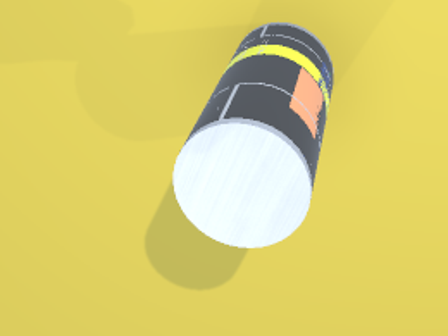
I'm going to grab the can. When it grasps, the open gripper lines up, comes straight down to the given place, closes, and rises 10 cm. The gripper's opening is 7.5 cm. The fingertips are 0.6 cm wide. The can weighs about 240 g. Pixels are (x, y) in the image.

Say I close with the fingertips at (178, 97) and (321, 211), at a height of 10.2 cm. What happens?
It's held firmly, and lifts cleanly.
